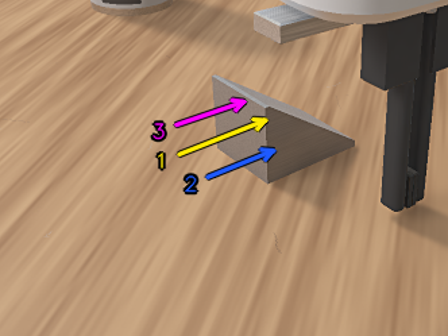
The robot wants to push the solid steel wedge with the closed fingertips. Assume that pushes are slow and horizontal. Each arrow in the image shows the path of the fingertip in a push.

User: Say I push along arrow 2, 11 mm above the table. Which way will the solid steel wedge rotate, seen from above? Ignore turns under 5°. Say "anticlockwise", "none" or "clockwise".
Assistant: anticlockwise
